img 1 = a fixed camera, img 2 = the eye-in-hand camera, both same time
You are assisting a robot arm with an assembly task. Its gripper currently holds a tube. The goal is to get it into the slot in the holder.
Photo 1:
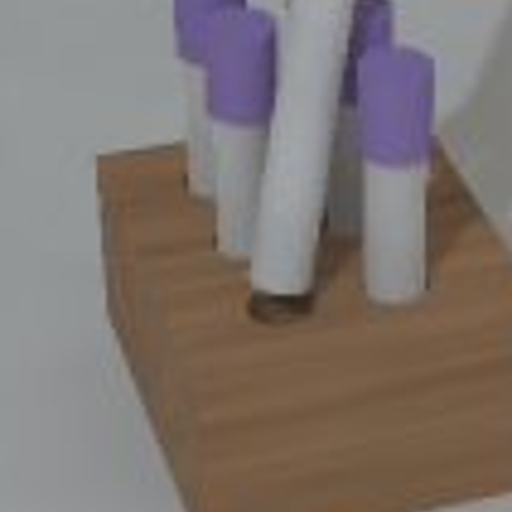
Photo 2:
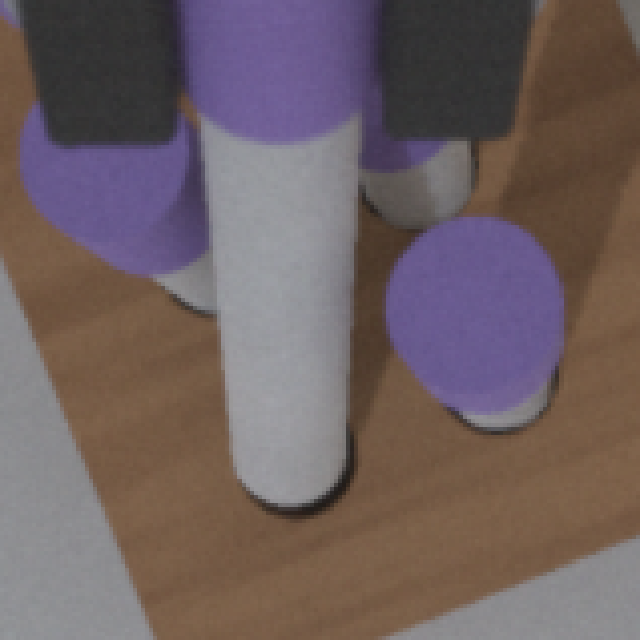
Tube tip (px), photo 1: (278, 286)
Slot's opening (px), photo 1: (280, 304)
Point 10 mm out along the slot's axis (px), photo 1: (278, 242)
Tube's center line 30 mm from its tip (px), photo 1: (312, 65)
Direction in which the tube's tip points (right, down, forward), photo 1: [-0.17, 0.96, 0.22]
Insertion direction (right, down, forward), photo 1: [-0.05, 0.84, 0.55]
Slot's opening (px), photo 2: (296, 456)
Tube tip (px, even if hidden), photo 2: (289, 458)
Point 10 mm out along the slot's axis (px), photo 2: (275, 447)
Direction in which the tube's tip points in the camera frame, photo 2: [-0.01, 0.28, 0.96]
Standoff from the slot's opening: 3.2 mm
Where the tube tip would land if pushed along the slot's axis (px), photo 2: (295, 460)
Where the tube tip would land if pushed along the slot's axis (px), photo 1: (279, 306)
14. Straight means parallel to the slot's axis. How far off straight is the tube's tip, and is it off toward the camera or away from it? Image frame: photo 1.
19°, toward the camera
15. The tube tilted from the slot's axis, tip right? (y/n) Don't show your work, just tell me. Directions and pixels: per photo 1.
No
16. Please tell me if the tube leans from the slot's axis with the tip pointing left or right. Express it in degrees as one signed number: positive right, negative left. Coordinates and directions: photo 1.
-10
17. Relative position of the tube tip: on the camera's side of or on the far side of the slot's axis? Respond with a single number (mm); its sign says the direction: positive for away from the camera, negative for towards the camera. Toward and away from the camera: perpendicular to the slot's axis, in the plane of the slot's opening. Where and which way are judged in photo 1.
-0.3
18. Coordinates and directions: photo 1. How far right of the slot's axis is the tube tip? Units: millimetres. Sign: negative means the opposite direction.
-0.1
